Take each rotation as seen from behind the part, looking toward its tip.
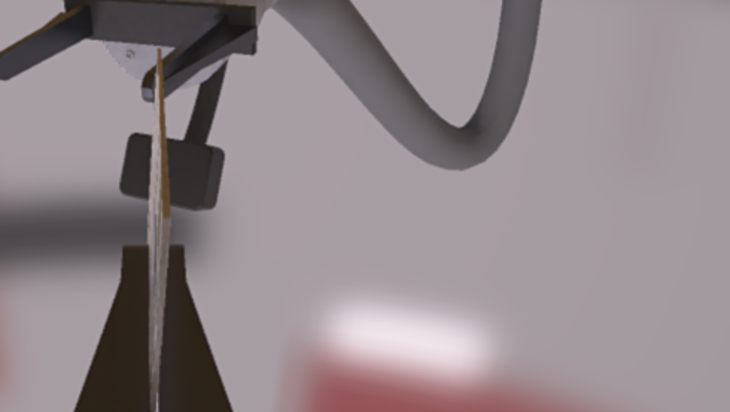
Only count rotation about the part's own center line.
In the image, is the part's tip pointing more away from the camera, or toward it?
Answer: Away
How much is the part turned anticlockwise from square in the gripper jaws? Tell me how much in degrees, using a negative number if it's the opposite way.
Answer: -3
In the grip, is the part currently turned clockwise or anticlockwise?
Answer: Clockwise
